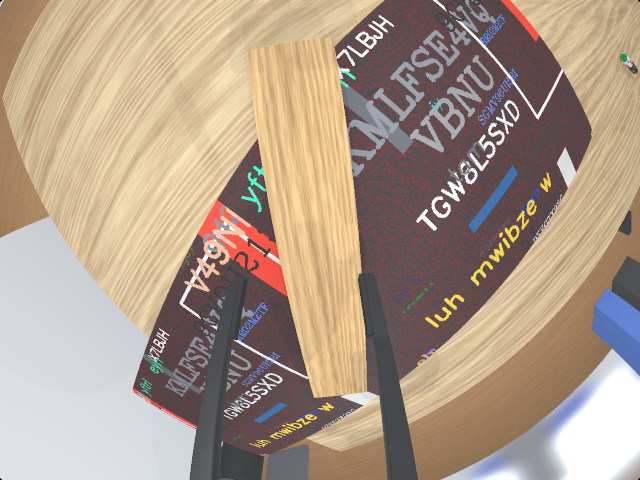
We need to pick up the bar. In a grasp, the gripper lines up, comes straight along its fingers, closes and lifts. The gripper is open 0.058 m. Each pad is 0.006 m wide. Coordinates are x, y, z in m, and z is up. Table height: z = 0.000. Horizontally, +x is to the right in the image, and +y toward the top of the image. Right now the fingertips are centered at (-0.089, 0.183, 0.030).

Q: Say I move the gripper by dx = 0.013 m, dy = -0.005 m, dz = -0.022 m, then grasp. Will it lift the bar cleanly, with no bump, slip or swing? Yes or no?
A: Yes

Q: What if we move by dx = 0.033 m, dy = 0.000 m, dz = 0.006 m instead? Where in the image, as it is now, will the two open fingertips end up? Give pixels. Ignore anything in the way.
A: (307, 286) and (421, 279)

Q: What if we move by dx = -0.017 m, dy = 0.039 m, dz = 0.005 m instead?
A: (202, 208) and (325, 200)
